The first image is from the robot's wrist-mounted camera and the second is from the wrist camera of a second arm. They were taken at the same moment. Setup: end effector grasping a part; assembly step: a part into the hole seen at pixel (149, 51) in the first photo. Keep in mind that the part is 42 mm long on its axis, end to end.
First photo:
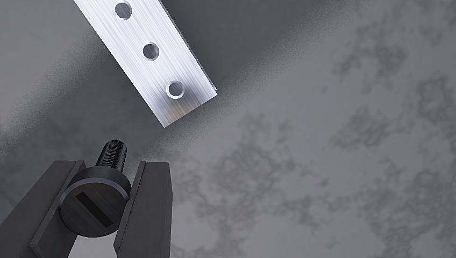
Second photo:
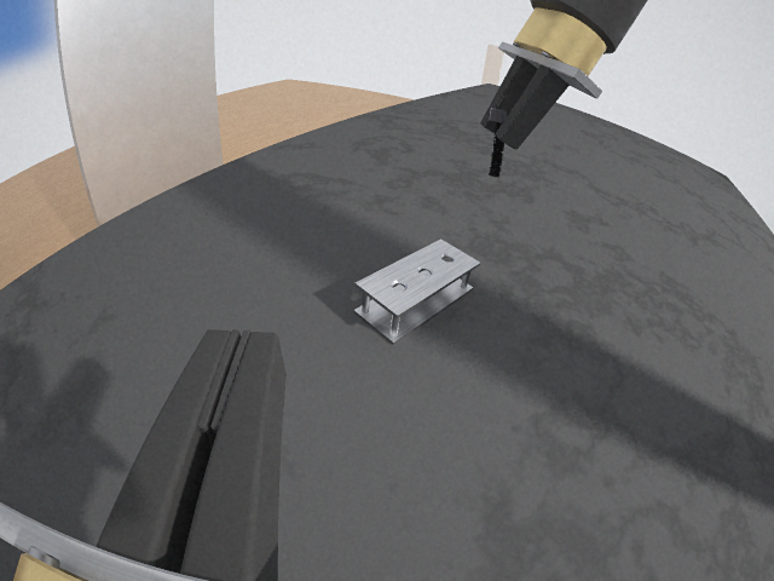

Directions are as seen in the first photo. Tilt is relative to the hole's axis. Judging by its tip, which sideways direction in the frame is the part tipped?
Left

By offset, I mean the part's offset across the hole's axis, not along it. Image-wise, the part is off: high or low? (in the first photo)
Low

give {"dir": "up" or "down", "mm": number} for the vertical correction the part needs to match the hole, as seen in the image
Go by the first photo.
{"dir": "up", "mm": 34.4}

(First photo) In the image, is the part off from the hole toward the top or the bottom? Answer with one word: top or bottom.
bottom
